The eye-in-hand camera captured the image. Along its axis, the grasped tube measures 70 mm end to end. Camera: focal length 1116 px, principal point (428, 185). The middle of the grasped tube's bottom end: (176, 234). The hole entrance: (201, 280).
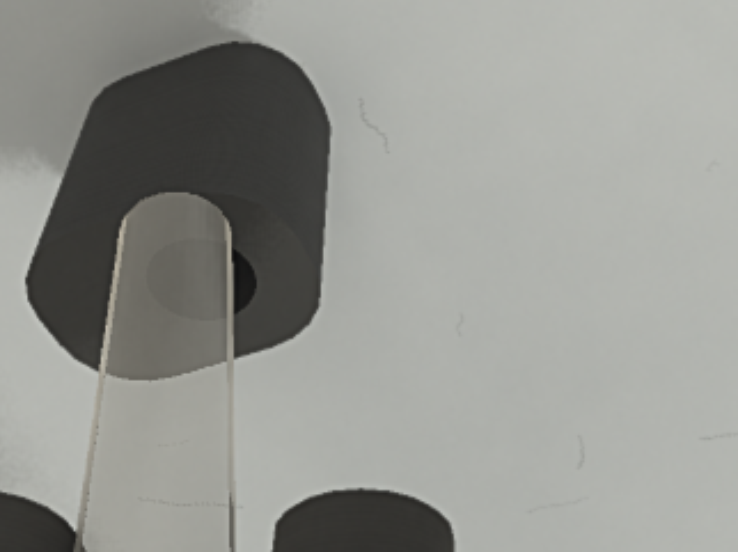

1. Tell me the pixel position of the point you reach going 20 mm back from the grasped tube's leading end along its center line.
(169, 347)

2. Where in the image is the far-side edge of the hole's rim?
(193, 319)

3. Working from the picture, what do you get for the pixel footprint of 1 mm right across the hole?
8.3

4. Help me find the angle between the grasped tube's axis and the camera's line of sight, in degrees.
32

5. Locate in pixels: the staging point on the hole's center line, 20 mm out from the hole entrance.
(177, 404)

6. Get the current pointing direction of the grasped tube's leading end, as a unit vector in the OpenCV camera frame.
[-0.16, -0.50, 0.85]

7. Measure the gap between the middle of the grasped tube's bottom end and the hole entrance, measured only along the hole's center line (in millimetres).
7.4

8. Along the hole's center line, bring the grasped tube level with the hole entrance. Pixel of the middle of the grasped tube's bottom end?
(185, 193)

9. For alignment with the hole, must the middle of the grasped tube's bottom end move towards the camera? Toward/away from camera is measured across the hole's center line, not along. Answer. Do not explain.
no

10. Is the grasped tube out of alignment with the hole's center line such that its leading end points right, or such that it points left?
left

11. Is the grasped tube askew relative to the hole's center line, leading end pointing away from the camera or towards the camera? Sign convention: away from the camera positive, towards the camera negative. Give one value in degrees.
8

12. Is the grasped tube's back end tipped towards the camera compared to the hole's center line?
yes
